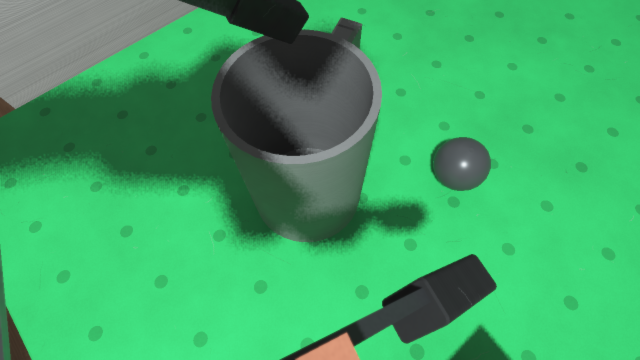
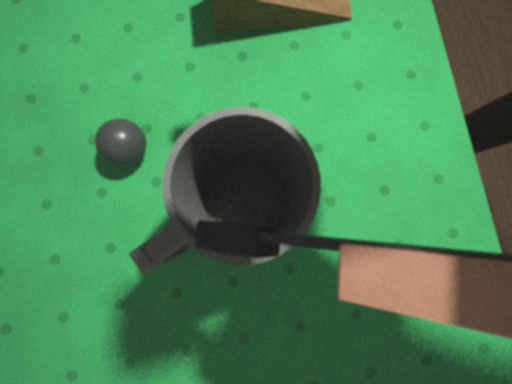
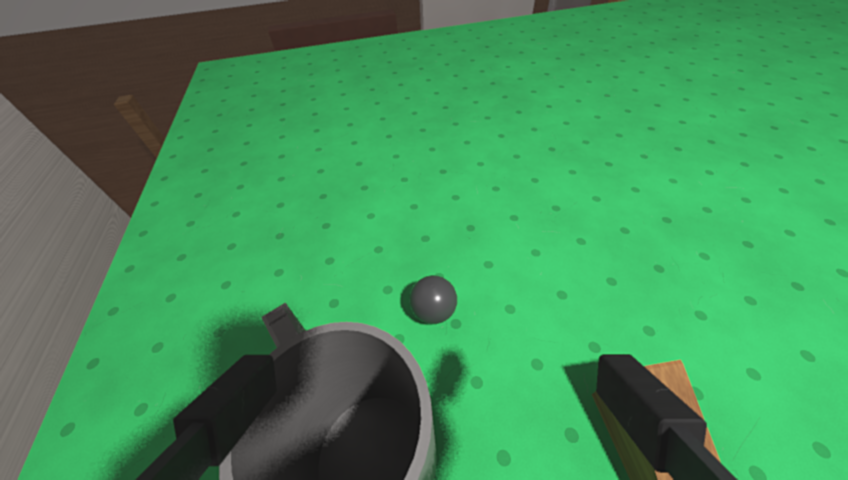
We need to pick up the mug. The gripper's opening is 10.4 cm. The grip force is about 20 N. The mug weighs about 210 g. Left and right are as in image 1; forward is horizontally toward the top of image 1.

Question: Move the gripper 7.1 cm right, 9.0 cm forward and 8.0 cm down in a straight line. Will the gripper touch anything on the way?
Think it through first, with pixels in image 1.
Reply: Path of the gripper's tip: (364, 127) to (452, 83)
Height above the table: 11.3 cm to 3.3 cm
After 1.2 cm, a finger hits the mug at (300, 35).
Answer: Yes.
